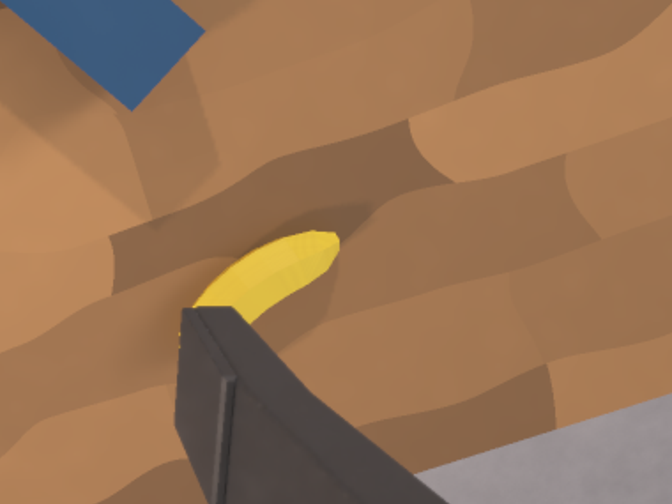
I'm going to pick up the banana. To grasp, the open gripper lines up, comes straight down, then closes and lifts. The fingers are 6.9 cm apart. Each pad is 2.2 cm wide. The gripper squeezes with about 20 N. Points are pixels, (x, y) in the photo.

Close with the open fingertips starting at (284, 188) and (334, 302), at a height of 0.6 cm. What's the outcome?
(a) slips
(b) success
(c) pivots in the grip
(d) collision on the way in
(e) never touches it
b
